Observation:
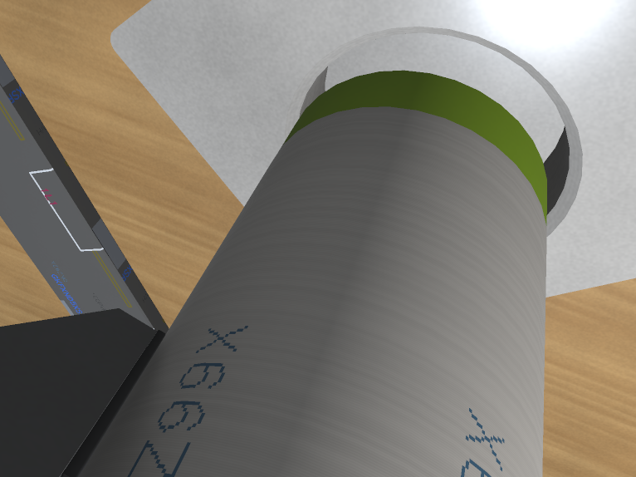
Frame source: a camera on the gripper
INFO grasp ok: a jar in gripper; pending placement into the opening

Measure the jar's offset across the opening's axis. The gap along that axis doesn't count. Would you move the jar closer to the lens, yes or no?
Yes
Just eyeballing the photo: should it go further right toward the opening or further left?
It should go further right.
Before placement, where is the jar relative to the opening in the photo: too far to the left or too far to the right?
It's too far to the left.
